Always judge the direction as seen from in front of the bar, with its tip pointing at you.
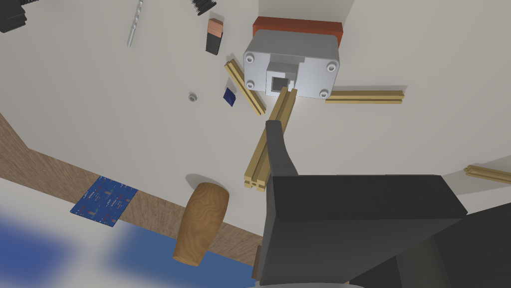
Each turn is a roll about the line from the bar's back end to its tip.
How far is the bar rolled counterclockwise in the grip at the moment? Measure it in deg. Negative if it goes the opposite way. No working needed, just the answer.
0
